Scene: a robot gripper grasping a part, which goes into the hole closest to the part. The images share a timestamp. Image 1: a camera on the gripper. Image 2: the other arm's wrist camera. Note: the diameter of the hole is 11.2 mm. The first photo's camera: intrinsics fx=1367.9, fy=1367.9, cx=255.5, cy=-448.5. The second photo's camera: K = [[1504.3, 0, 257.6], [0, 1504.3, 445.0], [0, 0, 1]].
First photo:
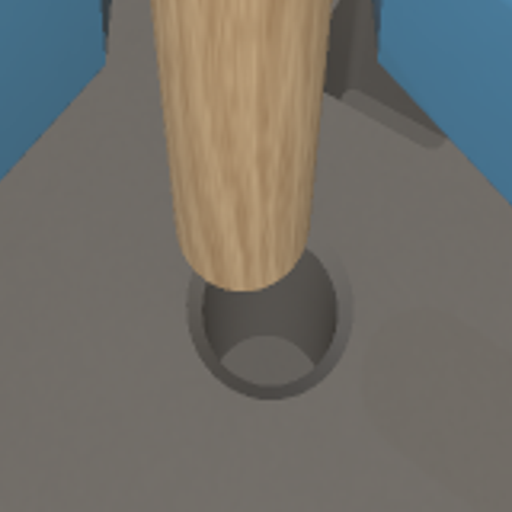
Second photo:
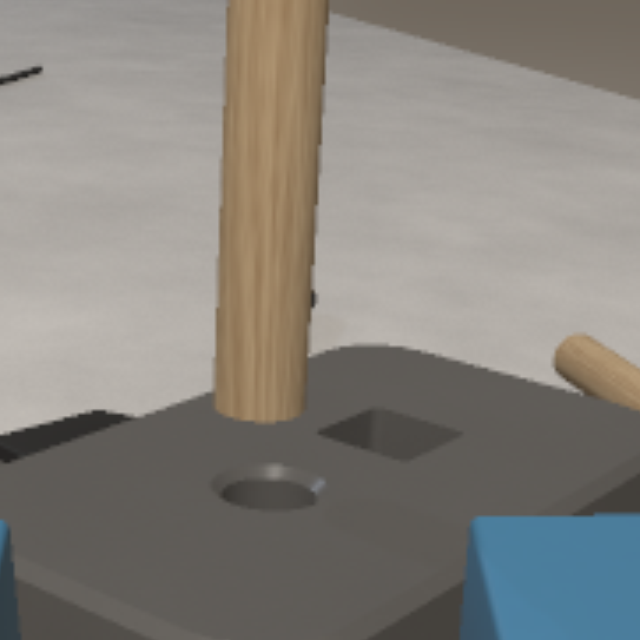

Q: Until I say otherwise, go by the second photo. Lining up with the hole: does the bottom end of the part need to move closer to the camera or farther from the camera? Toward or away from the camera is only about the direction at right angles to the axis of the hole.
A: Closer

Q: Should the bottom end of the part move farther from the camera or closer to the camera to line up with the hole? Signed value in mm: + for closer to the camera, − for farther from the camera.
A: 4.3

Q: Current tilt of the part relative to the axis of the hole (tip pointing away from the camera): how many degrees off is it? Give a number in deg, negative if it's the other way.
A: 0
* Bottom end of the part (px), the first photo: (242, 217)
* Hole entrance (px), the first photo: (270, 303)
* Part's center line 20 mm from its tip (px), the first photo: (242, 117)
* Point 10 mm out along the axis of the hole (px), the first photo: (271, 265)
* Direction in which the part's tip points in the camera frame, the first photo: [-0.01, 0.69, 0.72]
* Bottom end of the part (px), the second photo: (259, 405)
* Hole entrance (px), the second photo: (269, 486)
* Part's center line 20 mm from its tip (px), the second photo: (267, 237)
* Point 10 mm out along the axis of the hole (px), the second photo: (273, 405)
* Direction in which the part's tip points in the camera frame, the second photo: [-0.04, 0.93, 0.36]
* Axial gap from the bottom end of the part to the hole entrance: 8.4 mm
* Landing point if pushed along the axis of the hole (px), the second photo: (256, 472)
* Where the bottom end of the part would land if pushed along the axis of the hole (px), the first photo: (243, 251)
